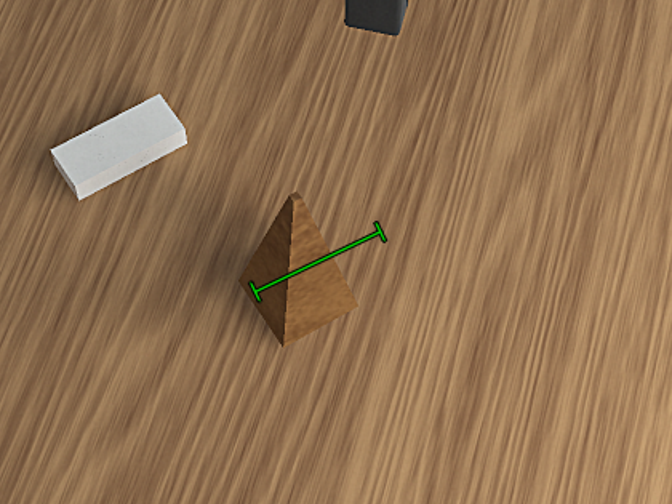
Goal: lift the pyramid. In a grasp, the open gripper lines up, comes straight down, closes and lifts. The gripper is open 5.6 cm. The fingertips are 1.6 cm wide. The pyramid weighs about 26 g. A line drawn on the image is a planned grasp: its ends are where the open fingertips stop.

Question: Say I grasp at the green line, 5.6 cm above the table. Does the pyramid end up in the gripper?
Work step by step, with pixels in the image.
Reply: Open fingertips: (255, 291) and (380, 231)
Way in: clear.
Between the pads: nothing. They close 0.2 cm to the side of it.
Answer: No
